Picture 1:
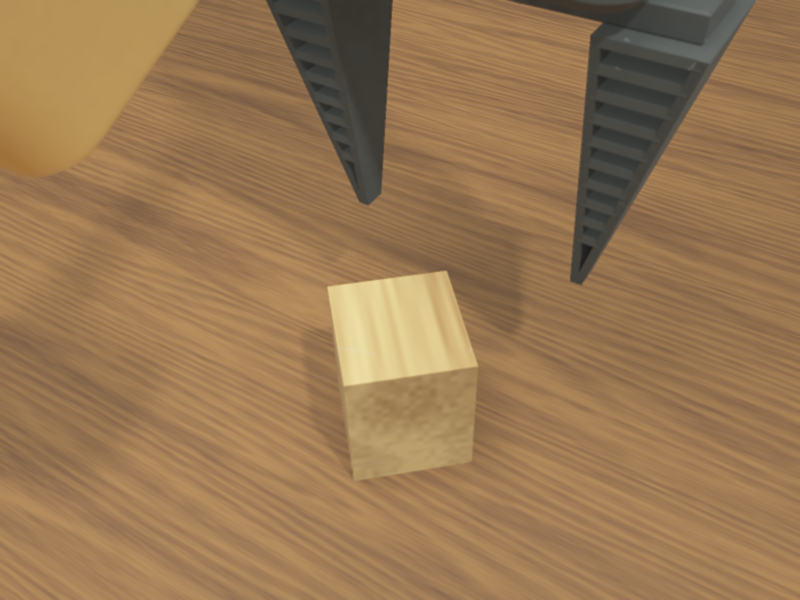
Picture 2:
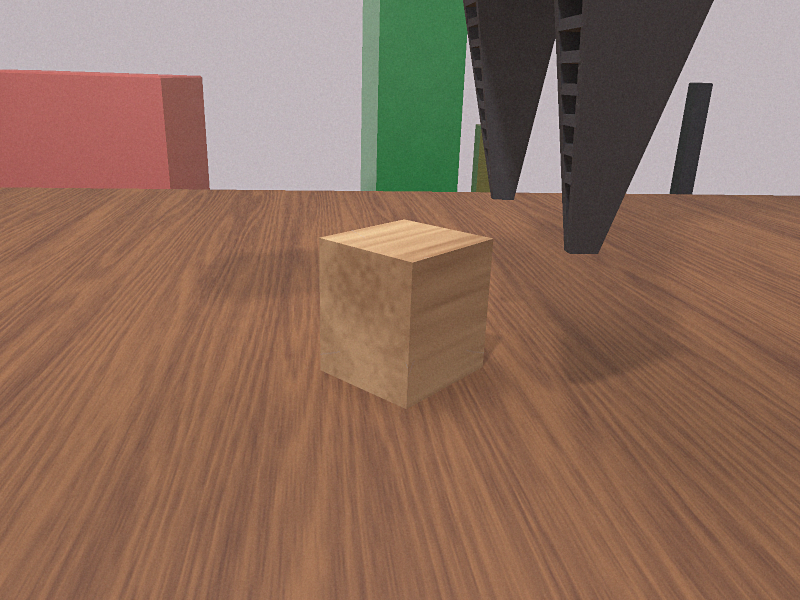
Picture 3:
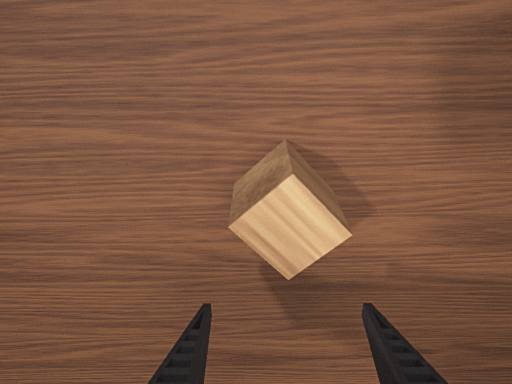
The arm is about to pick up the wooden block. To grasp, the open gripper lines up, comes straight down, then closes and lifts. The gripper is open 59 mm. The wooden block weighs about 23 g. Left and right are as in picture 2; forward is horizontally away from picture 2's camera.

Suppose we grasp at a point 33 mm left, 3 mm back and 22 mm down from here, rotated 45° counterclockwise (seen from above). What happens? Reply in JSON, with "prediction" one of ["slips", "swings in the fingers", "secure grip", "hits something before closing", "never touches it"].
{"prediction": "secure grip"}
